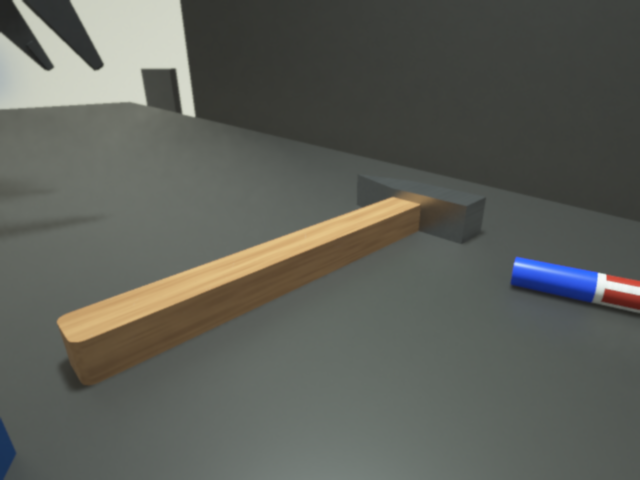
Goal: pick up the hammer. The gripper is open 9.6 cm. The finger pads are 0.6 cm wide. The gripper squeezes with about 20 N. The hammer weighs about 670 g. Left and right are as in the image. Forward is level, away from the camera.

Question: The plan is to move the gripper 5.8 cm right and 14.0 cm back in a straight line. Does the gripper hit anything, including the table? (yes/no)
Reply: no
